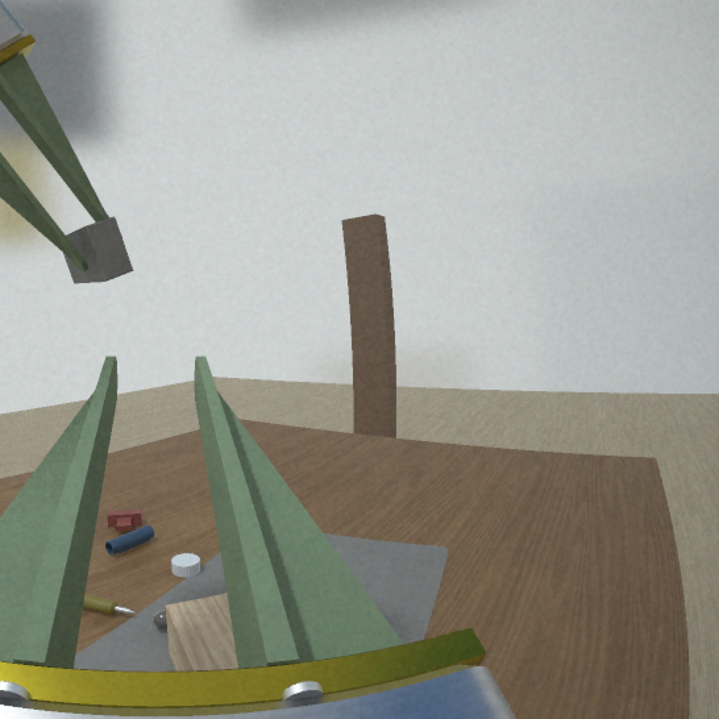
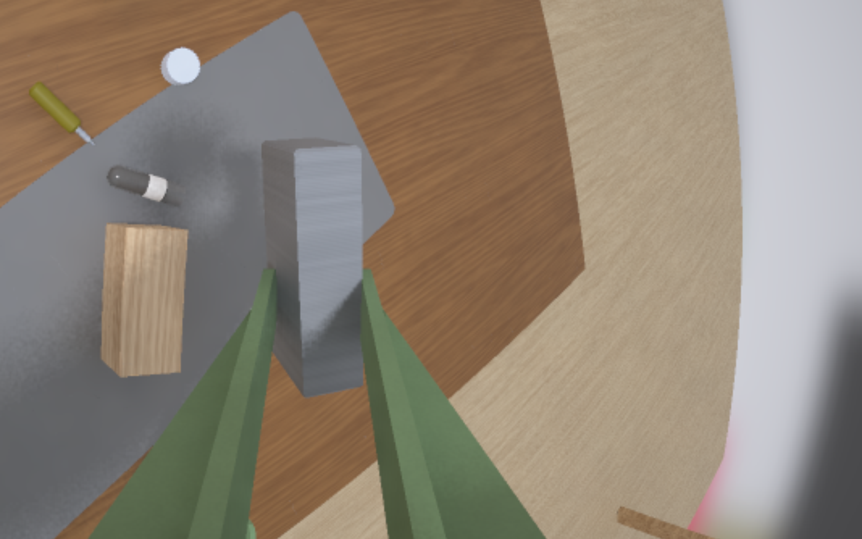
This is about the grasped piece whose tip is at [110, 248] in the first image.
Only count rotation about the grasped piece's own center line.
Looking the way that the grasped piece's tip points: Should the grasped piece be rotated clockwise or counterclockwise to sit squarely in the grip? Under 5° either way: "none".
clockwise
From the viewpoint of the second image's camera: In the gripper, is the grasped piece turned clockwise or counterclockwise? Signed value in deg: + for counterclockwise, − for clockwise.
20
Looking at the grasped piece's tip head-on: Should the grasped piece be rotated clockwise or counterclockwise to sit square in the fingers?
counterclockwise
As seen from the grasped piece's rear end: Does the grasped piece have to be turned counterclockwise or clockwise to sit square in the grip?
clockwise
